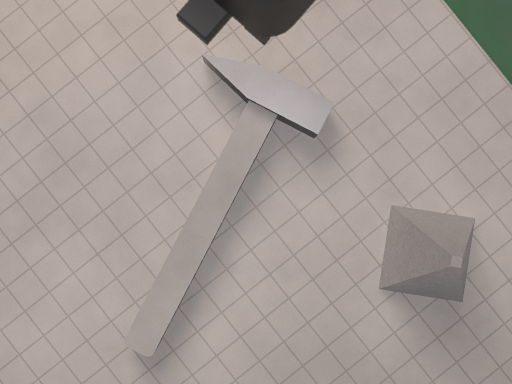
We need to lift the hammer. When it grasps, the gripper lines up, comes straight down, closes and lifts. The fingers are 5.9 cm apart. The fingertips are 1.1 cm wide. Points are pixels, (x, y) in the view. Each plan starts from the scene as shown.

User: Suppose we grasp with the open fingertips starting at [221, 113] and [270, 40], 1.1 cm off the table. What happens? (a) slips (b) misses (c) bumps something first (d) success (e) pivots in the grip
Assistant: d

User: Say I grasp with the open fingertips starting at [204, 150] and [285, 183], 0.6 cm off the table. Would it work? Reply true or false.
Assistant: true
